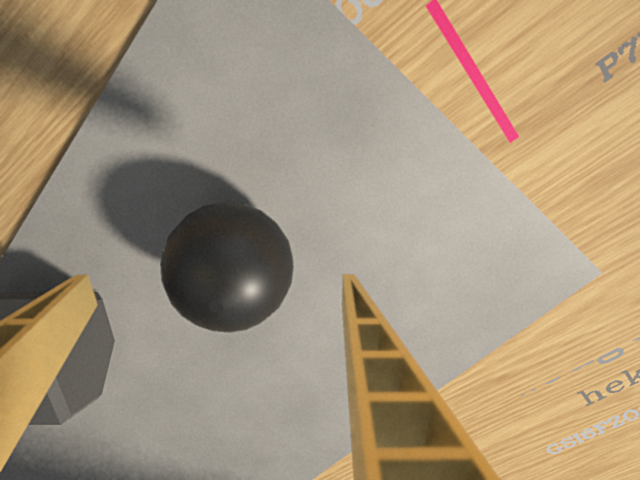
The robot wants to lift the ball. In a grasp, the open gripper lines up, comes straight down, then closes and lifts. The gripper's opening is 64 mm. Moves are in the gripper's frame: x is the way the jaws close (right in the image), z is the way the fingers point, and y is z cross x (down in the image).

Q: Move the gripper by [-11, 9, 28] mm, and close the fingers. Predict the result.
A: It slips out of the fingers as they lift.

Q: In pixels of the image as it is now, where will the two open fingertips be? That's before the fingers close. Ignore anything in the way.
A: [105, 262] and [304, 262]

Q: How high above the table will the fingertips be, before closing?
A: 39 mm

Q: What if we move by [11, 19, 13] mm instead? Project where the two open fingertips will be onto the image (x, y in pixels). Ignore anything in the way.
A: [163, 316] and [373, 315]

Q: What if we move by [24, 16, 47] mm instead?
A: [225, 251] and [398, 251]
